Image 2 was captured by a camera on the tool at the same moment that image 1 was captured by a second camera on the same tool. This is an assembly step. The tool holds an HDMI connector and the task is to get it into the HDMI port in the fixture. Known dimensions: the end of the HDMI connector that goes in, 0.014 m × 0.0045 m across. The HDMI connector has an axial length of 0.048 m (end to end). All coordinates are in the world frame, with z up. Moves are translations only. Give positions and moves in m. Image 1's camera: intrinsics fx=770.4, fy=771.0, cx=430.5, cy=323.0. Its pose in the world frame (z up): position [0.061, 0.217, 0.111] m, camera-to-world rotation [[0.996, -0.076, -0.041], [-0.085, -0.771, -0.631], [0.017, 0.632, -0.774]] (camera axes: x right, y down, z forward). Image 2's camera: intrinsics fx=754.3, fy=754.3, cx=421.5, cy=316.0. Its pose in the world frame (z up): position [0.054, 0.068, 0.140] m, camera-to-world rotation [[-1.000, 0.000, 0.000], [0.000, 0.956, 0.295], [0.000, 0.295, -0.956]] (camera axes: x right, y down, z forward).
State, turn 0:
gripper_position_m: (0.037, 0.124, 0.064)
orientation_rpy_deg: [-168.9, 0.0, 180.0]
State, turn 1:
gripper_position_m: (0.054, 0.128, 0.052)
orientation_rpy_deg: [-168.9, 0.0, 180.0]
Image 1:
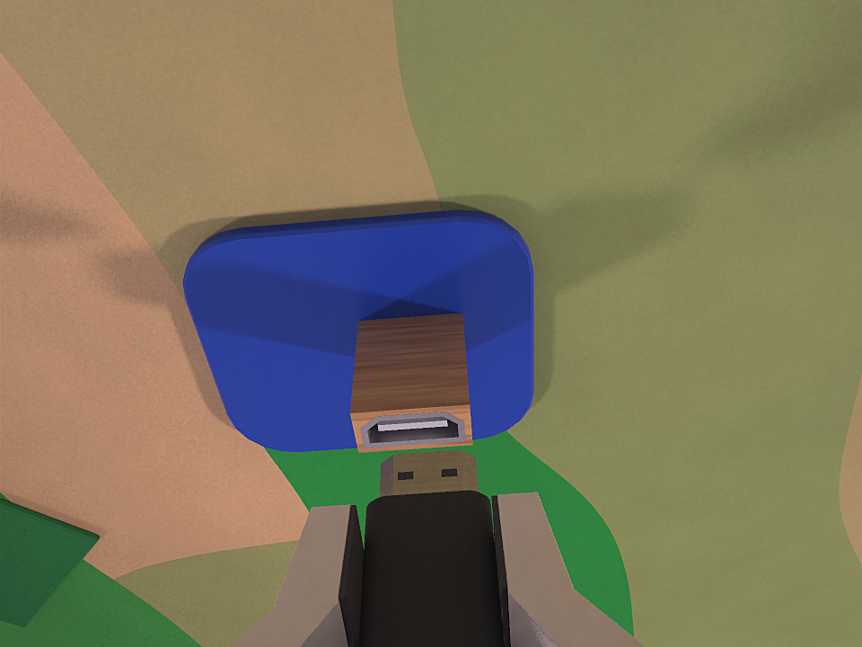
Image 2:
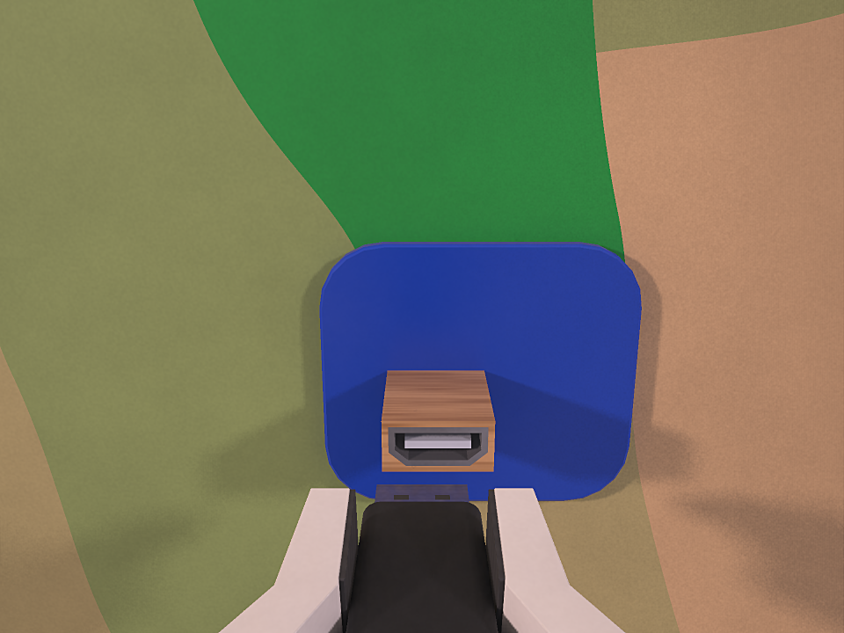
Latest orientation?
[-168.9, 0.0, 180.0]

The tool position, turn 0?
(0.037, 0.124, 0.064)

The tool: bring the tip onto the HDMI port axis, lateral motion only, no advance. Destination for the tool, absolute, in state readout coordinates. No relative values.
(0.051, 0.124, 0.052)
